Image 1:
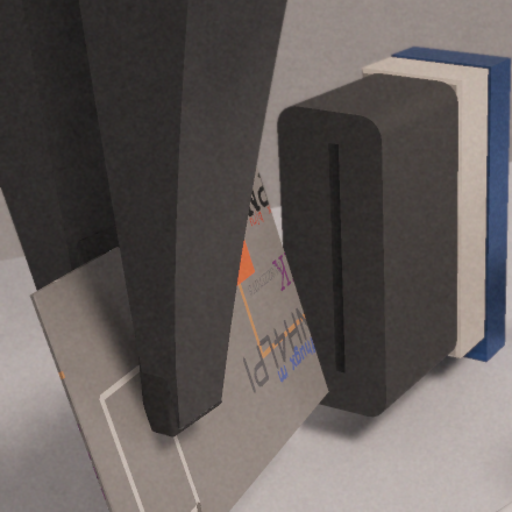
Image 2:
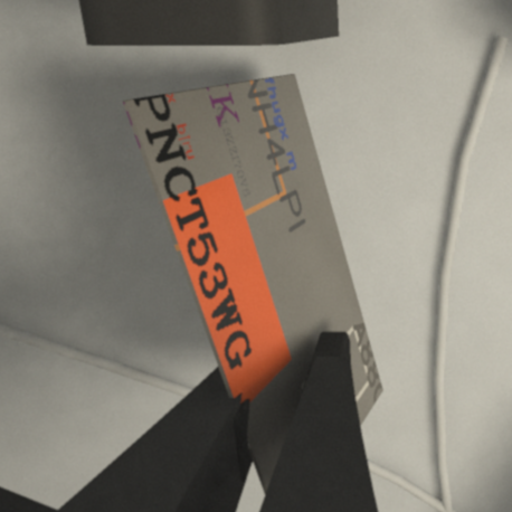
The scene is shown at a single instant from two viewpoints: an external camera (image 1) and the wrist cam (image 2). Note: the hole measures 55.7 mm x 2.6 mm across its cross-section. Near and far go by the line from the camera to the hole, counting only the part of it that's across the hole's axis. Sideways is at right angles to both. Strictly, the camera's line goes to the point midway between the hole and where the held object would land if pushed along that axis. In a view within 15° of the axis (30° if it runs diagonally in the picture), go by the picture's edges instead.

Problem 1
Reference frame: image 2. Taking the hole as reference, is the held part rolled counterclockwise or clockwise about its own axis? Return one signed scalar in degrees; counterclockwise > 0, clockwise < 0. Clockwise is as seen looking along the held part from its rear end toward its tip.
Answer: 17
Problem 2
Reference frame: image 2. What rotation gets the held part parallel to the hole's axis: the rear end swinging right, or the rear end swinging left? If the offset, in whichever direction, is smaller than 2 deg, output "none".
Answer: left
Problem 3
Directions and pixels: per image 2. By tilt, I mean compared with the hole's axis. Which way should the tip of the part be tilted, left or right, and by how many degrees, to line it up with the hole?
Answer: Right, 12 degrees
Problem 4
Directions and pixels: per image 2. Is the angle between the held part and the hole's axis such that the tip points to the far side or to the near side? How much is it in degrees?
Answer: far side, 8 deg
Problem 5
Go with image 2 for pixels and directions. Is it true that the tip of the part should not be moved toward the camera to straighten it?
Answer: No
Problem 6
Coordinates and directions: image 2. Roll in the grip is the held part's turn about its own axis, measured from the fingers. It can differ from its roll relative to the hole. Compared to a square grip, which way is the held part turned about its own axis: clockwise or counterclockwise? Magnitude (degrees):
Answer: counterclockwise, 18 deg
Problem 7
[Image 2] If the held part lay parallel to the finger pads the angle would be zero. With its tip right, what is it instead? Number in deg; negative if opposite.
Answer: -13
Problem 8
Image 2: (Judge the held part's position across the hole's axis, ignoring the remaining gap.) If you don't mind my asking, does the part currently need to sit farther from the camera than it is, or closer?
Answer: closer
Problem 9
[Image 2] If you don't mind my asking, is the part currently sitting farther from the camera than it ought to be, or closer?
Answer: farther
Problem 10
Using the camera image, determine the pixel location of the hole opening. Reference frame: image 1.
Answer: [337, 261]
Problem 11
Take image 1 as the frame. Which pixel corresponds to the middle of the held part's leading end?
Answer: [292, 281]
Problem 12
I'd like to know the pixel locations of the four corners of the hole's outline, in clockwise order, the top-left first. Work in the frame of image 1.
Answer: [328, 142], [338, 144], [345, 373], [335, 370]
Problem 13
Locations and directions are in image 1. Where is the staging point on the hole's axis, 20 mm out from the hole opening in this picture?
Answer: [286, 293]
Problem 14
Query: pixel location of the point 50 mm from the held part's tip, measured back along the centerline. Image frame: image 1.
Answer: [193, 367]
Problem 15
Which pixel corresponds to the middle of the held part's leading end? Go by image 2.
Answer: [226, 84]
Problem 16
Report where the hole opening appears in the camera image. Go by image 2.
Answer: [252, 39]
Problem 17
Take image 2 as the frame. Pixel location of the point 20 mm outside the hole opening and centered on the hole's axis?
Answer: [261, 146]
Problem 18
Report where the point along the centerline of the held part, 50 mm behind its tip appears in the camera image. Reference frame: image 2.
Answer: [298, 315]
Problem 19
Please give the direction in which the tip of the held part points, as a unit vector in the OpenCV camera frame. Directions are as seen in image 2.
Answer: [-0.23, -0.93, -0.27]
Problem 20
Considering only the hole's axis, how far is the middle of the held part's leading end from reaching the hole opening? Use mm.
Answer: 8 mm
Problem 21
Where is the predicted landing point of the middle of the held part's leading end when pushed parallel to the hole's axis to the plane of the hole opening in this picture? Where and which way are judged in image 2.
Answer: [221, 39]
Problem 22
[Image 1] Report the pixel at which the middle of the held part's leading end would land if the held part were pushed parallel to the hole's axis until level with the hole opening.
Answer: [312, 269]
